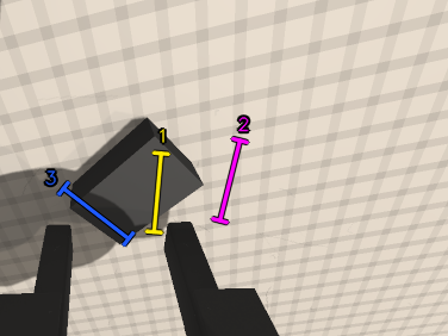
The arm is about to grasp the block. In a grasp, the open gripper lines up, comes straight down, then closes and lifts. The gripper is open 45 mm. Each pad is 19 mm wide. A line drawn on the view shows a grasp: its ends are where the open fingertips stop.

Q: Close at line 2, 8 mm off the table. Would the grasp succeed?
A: No.
